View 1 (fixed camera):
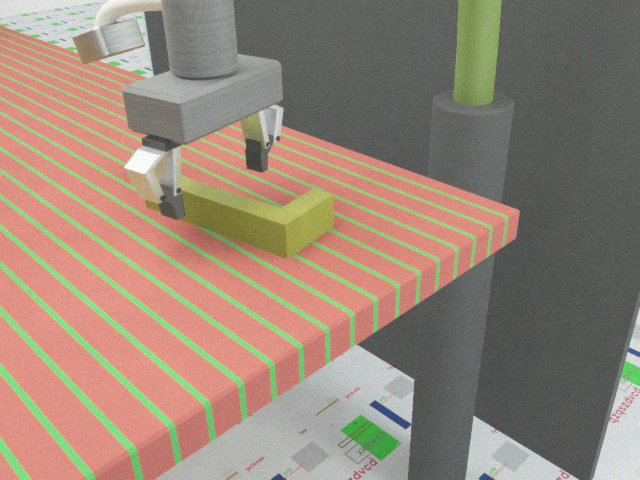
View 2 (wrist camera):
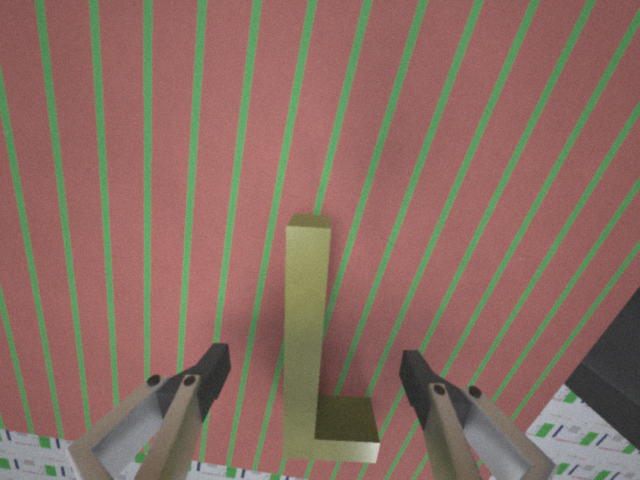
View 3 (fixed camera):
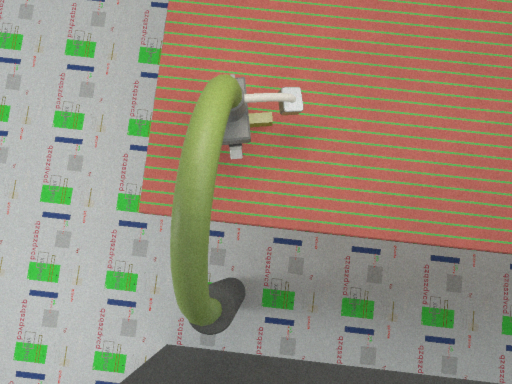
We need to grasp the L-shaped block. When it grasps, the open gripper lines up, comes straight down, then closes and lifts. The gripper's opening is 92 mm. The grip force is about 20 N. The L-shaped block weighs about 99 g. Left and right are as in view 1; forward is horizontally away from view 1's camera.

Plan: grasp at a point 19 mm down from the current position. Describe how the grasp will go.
It's held firmly, and lifts cleanly.
